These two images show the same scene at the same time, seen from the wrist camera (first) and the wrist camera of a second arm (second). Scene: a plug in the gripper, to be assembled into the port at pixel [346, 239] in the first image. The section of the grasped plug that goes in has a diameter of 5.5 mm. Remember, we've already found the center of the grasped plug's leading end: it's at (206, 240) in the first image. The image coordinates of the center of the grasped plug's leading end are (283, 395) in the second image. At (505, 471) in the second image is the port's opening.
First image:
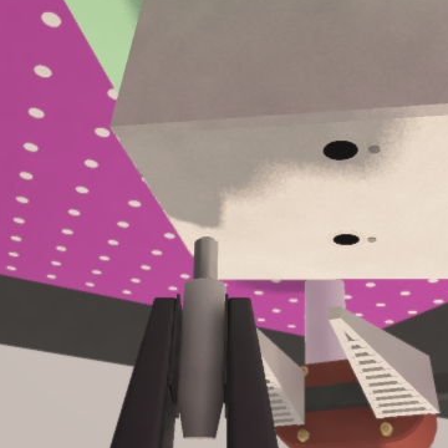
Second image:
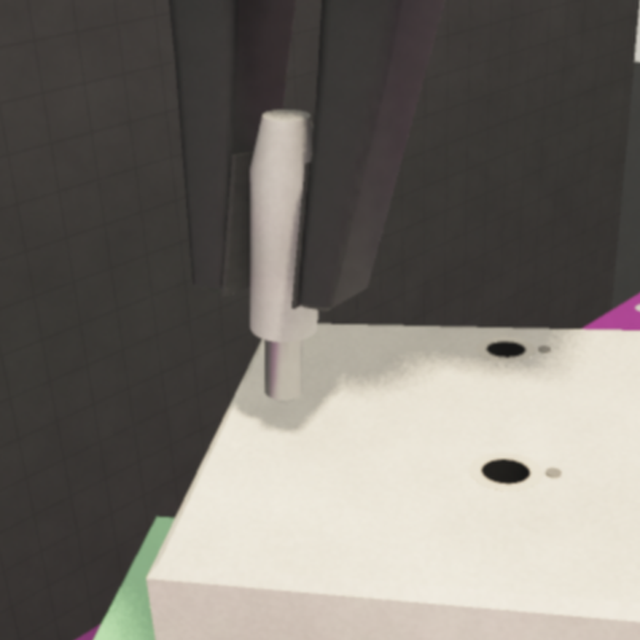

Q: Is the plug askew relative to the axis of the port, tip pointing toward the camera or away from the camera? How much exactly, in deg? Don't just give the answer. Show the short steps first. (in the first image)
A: Tip at (206, 240)
30 mm back along its center line: (201, 378)
If it were straight, that would be at (190, 378)
The difference has a component of 0.0 px away from the camera
At about 1.25 px/mm, that's 0.0 / 1.25 = 0.0 mm
Its rear end leans asin(0.0 / 30) = 0° that way
Final answer: 0°

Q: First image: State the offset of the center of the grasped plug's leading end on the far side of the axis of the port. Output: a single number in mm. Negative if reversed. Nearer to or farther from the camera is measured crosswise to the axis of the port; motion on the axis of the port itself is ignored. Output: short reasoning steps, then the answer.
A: The first image: tip at (206, 240), port at (346, 239)
The second image: tip at (283, 395), port at (505, 471)
Let g be the gap along the axis, d the offset away from the first image's camera, and s the offset to the right in the first image
s ≈ -32.5 mm
In the first image it looks -0.4 mm out along the axis: 0.9 g + 0.43 d + 0.06 s = -0.4
In the second image it looks 8.7 mm out along the axis: 0.85 g - 0.53 d - 0.07 s = 8.7
Solving: g = 4.3 mm, d = -5.3 mm
Final answer: -5.3

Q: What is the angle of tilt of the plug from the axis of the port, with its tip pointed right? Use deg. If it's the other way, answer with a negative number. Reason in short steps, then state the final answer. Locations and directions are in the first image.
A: Tip at (206, 240)
30 mm back along its center line: (201, 378)
If it were straight, that would be at (190, 378)
The difference has a component of 11.1 px right
At about 5.02 px/mm, that's 11.1 / 5.02 = 2.2 mm
Its rear end leans asin(2.2 / 30) = 4° that way, so its tip points left
Final answer: -4
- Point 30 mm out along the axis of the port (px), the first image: (352, 372)
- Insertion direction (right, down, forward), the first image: [0.07, -0.83, 0.56]
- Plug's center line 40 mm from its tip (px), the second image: (286, 120)
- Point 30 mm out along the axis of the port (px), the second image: (515, 255)
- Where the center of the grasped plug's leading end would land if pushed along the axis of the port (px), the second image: (284, 422)
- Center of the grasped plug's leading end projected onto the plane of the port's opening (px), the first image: (208, 223)

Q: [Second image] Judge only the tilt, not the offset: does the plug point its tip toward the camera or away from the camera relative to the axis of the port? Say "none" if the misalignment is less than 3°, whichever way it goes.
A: none

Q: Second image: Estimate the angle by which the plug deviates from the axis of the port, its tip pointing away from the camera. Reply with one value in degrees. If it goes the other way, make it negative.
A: 1

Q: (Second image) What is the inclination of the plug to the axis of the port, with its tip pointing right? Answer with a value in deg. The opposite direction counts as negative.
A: -4
